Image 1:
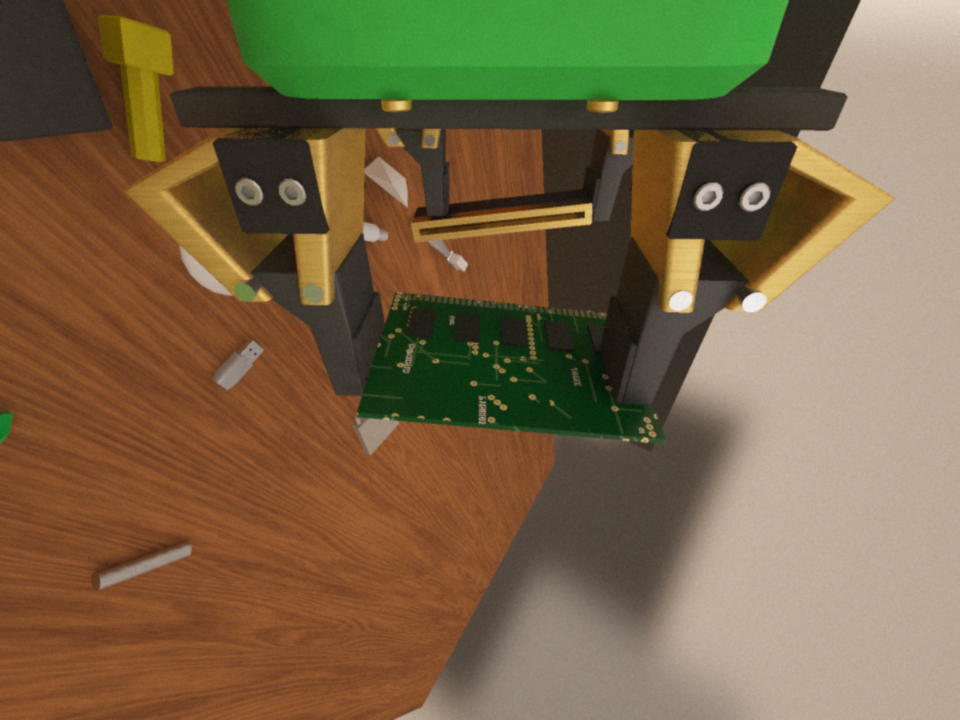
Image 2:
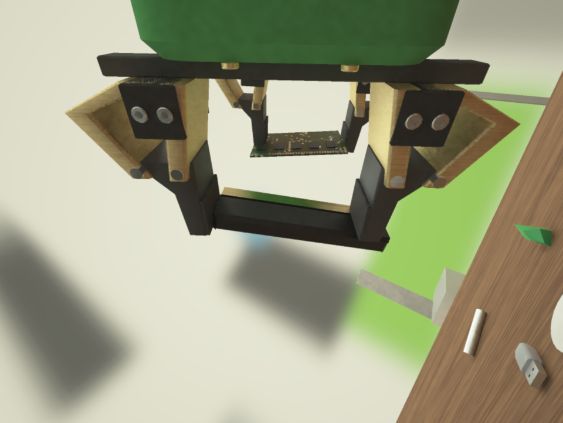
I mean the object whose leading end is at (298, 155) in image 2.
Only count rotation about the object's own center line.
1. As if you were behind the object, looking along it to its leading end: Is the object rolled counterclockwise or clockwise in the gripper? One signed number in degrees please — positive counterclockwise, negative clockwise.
-6.1
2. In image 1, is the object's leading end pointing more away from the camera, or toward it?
Away
